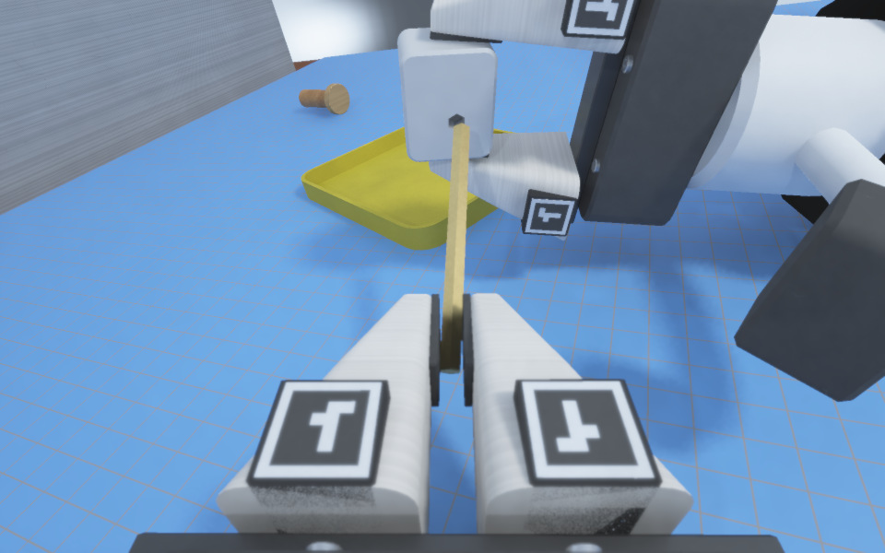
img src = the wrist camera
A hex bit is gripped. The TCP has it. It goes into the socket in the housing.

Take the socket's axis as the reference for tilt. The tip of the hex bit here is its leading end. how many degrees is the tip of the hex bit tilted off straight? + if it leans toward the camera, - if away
+17°

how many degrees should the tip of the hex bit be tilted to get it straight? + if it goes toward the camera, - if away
-17°

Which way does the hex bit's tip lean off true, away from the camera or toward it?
Toward

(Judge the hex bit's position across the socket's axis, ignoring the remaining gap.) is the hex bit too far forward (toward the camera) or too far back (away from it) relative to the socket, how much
too far forward, 0.8 mm

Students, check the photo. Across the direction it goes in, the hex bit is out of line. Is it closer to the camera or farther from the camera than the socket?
Closer

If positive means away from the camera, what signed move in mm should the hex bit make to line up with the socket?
+0.8 mm

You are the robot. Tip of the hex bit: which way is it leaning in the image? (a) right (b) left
a

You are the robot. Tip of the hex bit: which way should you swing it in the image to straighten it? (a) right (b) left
b

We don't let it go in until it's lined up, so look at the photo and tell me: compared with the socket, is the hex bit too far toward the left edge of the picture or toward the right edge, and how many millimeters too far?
Toward the right edge, 1.0 mm

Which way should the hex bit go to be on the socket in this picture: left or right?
left
